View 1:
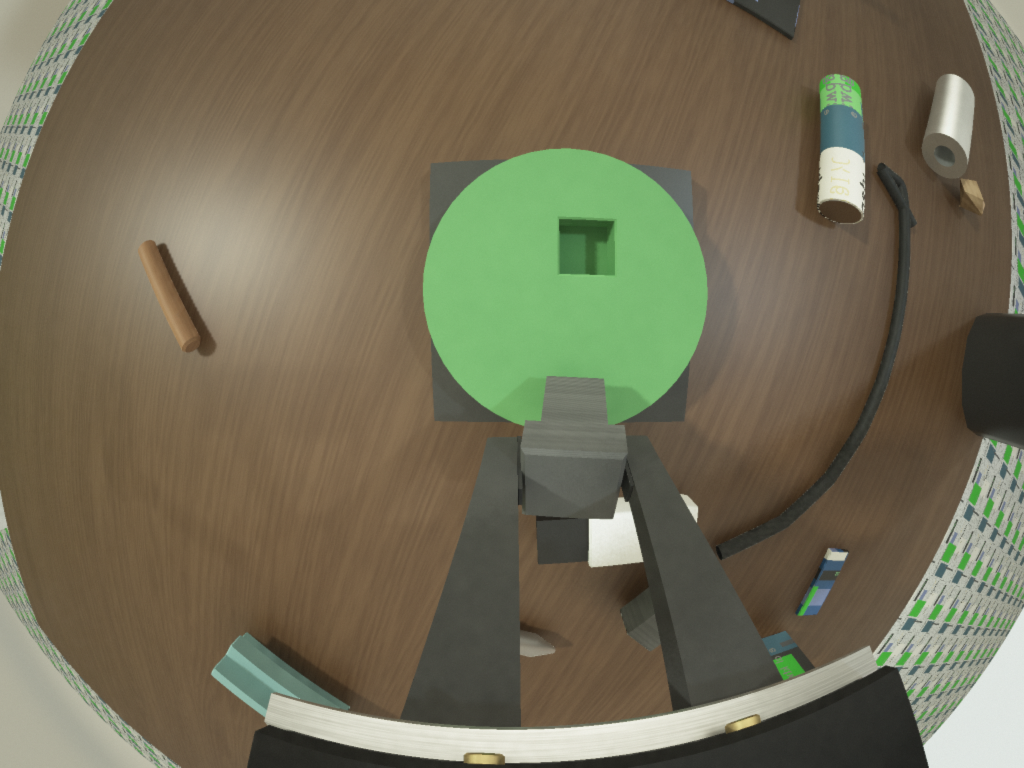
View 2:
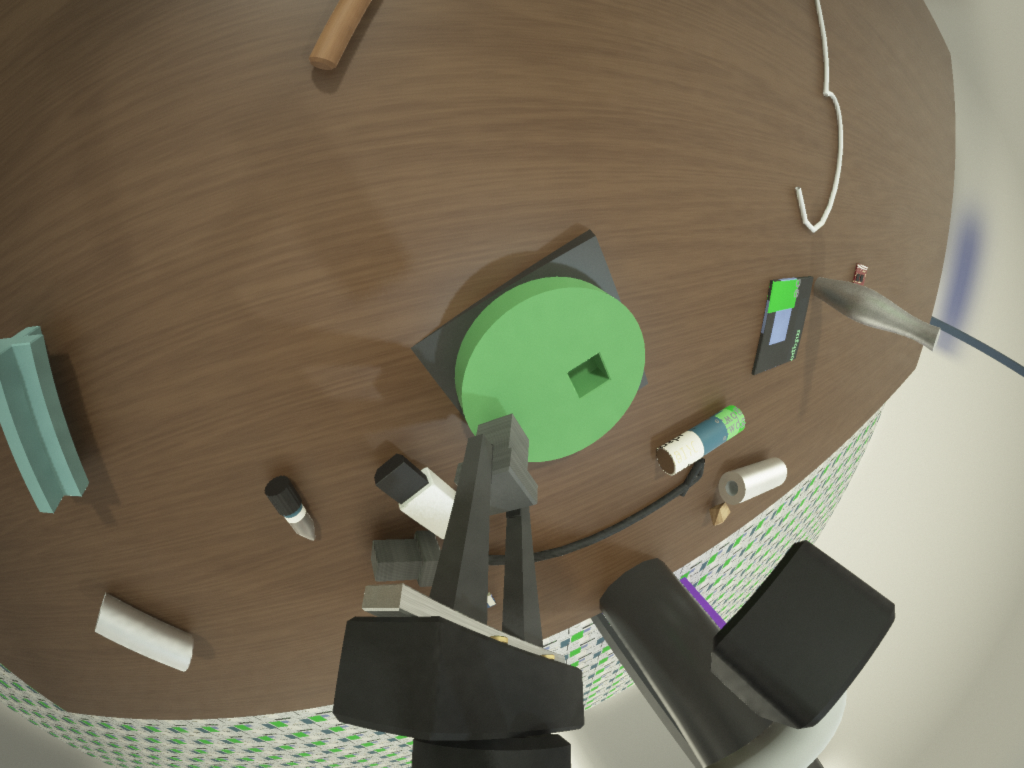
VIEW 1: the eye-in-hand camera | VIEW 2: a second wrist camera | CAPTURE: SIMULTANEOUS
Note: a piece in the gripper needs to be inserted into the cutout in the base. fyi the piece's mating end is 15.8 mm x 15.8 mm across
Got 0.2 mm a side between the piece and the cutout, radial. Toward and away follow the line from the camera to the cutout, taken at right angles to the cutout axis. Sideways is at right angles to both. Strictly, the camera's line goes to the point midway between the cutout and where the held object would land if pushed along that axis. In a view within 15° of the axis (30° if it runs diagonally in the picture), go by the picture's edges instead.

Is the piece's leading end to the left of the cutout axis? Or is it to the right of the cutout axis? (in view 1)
Left

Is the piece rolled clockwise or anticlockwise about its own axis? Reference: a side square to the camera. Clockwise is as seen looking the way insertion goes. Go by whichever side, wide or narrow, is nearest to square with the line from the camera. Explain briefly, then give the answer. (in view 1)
Across its tip, its midline runs from (547, 398) to (599, 400)
Square to the camera, that would run from (547, 399) to (599, 400)
So it's rolled about 2° clockwise
Answer: Clockwise

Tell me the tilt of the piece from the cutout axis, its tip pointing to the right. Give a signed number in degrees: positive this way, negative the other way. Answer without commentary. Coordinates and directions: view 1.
6

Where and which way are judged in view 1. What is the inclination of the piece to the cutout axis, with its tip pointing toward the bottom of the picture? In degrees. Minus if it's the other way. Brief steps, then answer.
Tip at (573, 399)
30 mm back along its center line: (571, 476)
If it were straight, that would be at (589, 435)
The difference has a component of 45.0 px toward the bottom of the picture
At about 4.18 px/mm, that's 45.0 / 4.18 = 10.8 mm
Its tail end leans asin(10.8 / 30) = 21° that way, so its tip points toward the top of the picture
Answer: -21

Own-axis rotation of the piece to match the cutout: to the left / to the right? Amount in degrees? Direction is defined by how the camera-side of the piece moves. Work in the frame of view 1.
0 degrees

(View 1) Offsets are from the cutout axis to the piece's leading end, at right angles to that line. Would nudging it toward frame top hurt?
No

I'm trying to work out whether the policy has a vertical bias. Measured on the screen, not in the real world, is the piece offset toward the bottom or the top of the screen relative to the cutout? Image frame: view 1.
Bottom
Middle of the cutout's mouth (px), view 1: (587, 246)
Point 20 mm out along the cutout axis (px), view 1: (599, 236)
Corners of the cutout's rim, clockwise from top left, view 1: (559, 218), (614, 220), (615, 275), (559, 273)
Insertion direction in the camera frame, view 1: [0.04, -0.22, 0.98]
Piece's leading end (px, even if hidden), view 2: (503, 431)
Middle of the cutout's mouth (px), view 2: (589, 376)
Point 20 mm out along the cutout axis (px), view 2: (612, 401)
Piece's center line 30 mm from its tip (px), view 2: (497, 486)
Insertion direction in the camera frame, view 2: [-0.30, -0.50, 0.81]
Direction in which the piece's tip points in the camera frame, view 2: [0.07, -0.58, 0.81]
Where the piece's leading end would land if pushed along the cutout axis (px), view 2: (500, 424)
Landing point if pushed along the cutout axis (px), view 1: (571, 395)
